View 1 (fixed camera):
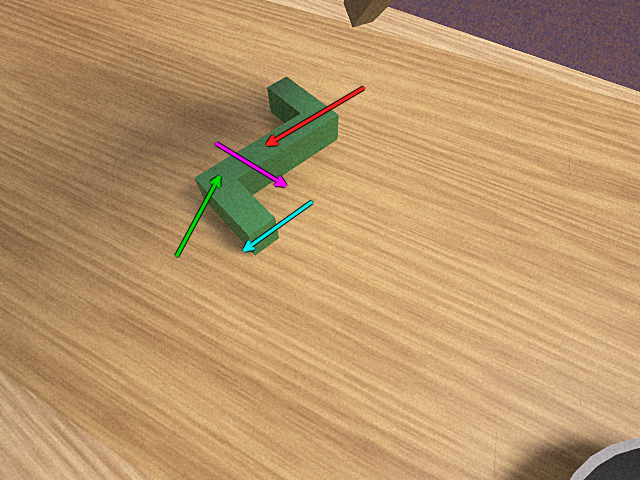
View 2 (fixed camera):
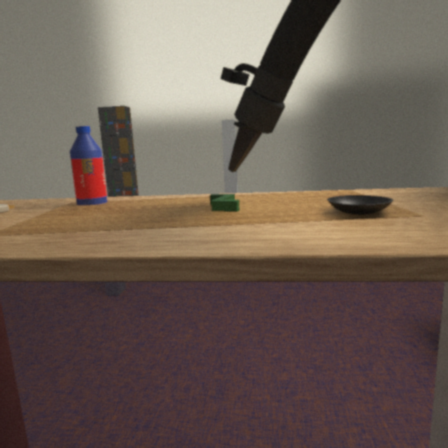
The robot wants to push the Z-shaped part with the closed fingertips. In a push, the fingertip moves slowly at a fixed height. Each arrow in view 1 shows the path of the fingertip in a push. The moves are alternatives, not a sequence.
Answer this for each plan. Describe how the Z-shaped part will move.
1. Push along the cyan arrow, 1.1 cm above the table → It slides, and turns clockwise by about 15° (seen from above).
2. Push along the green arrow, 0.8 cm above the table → It slides, and turns clockwise by about 10° (seen from above).
